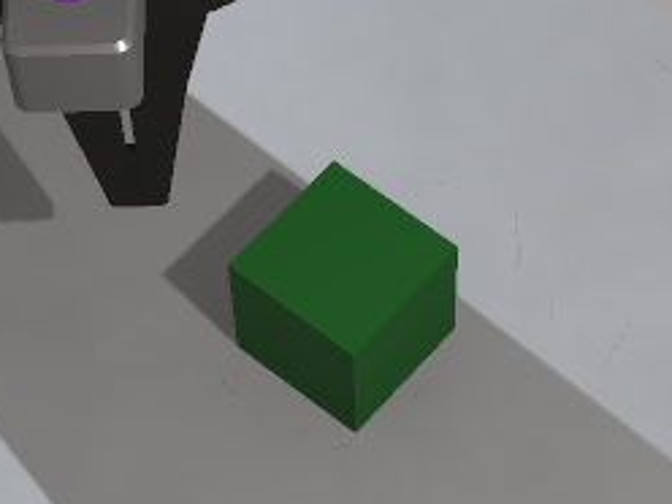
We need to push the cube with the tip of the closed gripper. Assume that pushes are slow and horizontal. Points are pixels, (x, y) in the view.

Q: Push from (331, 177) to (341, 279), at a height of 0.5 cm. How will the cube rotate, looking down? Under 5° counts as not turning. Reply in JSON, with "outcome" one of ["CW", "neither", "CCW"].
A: {"outcome": "neither"}
